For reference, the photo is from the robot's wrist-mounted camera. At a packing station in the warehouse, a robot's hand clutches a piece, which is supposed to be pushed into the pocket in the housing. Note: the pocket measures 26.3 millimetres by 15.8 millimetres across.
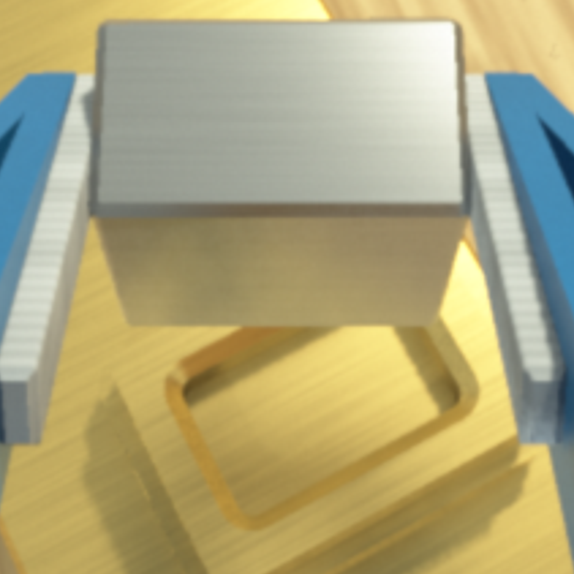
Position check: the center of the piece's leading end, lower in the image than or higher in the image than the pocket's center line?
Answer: Higher

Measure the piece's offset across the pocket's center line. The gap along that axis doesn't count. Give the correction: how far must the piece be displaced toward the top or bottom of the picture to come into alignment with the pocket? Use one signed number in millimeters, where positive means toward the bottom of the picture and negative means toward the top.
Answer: +1.1 mm

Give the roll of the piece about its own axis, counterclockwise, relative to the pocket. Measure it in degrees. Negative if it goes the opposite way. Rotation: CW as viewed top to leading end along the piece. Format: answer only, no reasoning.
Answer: -28.0

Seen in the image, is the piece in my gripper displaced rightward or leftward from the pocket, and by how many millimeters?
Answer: Leftward, 4.2 mm

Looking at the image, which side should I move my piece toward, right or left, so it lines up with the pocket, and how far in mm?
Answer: Right, 4.2 mm
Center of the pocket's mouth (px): (321, 388)
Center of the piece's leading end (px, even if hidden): (281, 241)
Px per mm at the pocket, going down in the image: 9.6
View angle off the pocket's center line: 12.7°
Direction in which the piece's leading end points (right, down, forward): [0.00, 0.45, 0.89]
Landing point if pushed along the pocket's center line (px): (281, 378)
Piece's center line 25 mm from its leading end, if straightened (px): (280, 126)
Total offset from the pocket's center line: 4.4 mm
